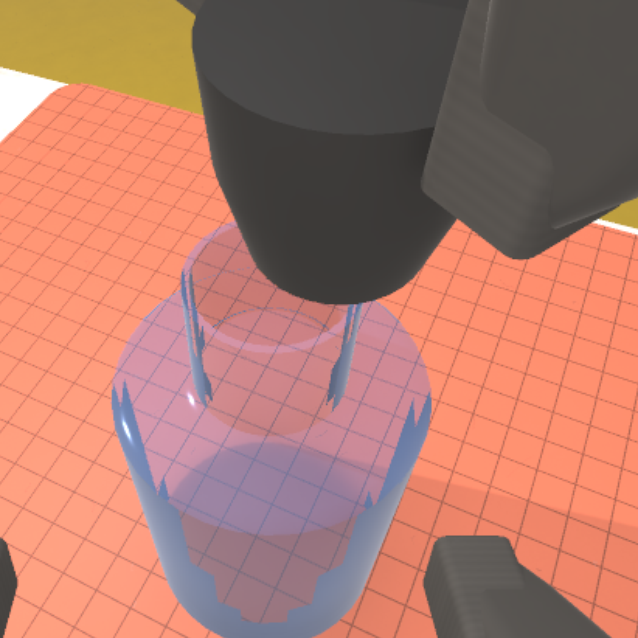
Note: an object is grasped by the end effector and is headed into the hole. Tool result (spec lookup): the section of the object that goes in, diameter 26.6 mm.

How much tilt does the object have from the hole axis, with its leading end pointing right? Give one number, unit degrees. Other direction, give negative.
+1
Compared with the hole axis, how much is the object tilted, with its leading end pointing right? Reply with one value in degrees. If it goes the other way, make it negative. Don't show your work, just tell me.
+1
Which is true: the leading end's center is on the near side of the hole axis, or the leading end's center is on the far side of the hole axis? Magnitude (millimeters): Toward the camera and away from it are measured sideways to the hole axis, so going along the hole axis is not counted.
18.0 mm to the near side
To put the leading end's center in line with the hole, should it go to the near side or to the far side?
far side
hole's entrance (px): [272, 278]
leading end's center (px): [337, 235]
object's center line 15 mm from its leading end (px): [349, 120]
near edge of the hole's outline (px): [265, 345]
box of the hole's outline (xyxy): [188, 220, 356, 345]
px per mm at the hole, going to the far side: 4.6
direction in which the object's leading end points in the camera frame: [0.06, 0.55, 0.83]
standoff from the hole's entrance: 27.8 mm
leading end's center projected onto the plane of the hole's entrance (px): [318, 374]
